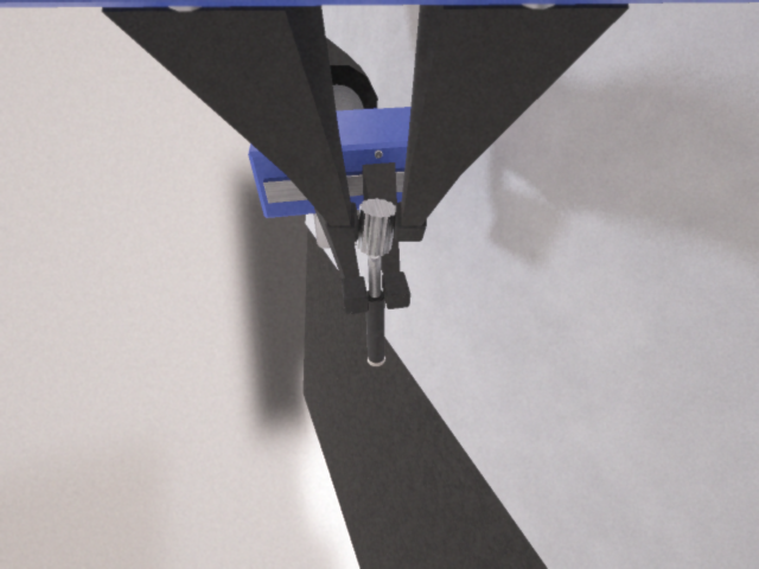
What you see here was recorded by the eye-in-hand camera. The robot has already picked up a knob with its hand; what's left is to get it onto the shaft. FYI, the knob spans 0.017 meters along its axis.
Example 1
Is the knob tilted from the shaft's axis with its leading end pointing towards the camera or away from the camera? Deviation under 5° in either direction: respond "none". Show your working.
If it were straight, the knob would be seen about 53° from end-on
It's seen about 56° from end-on
Its tail end leans 56 - 53 = 3° away from the camera, so its leading end points towards the camera
Answer: none
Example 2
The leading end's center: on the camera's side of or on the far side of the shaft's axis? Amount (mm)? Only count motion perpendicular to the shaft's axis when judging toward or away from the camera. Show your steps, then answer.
Leading end at (373, 246), shaft at (374, 255)
Gap along the axis ≈ 7.8 mm
Pushed straight on, it lands at (374, 261)
Its miss has a component of 5.3 px towards the camera
Scale that way ≈ 1.49 px/mm
Offset = 5.3 / 1.49 = 3.6 mm
Answer: 3.6 mm to the camera's side
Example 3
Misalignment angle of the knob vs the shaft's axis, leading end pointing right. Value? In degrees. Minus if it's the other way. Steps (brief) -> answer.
Leading end at (373, 246)
10 mm back along its center line: (376, 224)
If it were straight, that would be at (373, 225)
The difference has a component of 3.1 px right
At about 2.59 px/mm, that's 3.1 / 2.59 = 1.2 mm
Its tail end leans asin(1.2 / 10) = 7° that way, so its leading end points left
Answer: -7
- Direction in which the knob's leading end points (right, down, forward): [-0.11, 0.76, 0.65]
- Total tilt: 7°
